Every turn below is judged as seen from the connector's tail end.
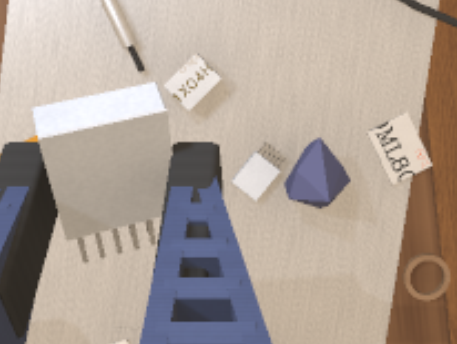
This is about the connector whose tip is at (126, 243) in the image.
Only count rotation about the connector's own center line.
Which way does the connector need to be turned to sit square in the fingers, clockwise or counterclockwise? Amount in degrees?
Clockwise, 20°
